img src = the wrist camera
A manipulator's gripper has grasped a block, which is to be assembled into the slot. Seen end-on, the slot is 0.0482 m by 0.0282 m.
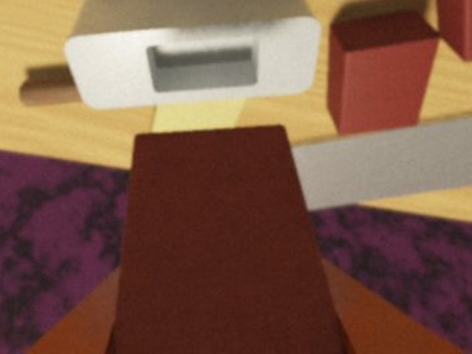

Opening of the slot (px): [203, 66]
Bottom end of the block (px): [210, 152]
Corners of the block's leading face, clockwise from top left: [132, 133], [286, 123], [278, 169], [146, 177]
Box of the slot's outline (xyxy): [143, 35, 259, 93]
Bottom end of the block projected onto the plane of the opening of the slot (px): [203, 61]
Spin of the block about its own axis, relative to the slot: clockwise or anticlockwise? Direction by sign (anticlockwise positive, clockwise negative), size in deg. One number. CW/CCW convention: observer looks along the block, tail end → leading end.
-0.7
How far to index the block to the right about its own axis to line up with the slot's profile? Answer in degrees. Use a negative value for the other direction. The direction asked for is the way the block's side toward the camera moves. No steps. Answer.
-0.7
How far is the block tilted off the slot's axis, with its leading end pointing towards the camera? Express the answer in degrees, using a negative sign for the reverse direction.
+4.1
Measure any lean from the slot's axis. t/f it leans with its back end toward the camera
false
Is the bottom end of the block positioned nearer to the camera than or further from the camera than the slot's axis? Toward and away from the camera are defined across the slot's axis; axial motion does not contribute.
Nearer
